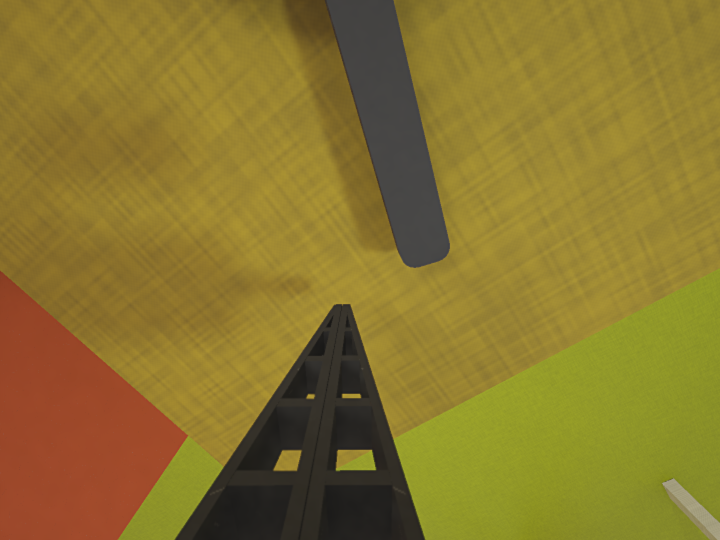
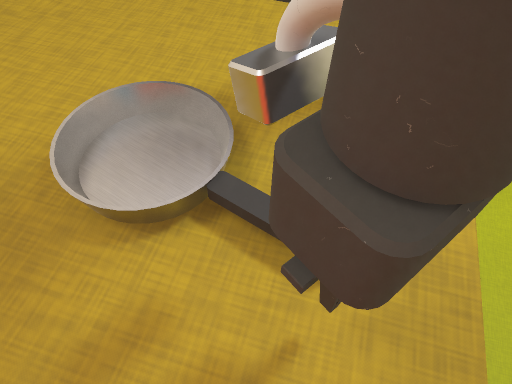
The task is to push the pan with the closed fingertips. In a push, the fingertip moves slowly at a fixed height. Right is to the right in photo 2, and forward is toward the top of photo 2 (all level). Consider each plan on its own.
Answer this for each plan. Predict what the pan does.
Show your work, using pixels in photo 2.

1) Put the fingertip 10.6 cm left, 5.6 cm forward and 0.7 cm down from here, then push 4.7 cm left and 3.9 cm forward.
Center of mass: [157, 158]
Path: [171, 230] to [118, 186]
Looking along the push, its line passes 4.8 cm left of the center of mass.
Pushing on the left turns it clockwise.
Answer: It slides, and turns clockwise by about 20° (seen from above).

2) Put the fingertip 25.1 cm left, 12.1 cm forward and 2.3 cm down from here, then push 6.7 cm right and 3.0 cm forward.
Center of mass: [157, 158]
Path: [15, 172] to [102, 147]
Looking along the push, its line passes 3.0 cm left of the center of mass.
Pushing on the left turns it clockwise.
Answer: It slides, and turns clockwise by about 10° (seen from above).

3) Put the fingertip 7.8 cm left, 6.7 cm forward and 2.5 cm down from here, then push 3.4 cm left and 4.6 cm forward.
Center of mass: [157, 158]
Path: [212, 230] to [176, 183]
The line of the push goes through the center of mass.
That leaves almost no lever to turn it.
Answer: It slides along with almost no turn.

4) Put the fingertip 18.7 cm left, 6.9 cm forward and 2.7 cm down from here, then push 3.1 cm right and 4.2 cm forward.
Center of mass: [157, 158]
Path: [74, 228] to [125, 186]
The line of the push goes through the center of mass.
That leaves almost no lever to turn it.
Answer: It slides along with almost no turn.

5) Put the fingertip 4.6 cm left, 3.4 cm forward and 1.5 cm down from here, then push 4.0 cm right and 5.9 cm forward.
Center of mass: [157, 158]
Path: [254, 263] to [303, 196]
Looking along the push, its line passes 13.2 cm right of the center of mass.
Pushing on the right turns it counterclockwise.
Answer: It slides, and turns counterclockwise by about 20° (seen from above).

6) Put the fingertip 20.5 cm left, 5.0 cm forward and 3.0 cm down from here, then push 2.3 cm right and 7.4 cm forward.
Center of mass: [157, 158]
Path: [44, 251] to [100, 176]
Looking along the push, its line passes 4.0 cm left of the center of mass.
Pushing on the left turns it clockwise.
Answer: It slides, and turns clockwise by about 20° (seen from above).
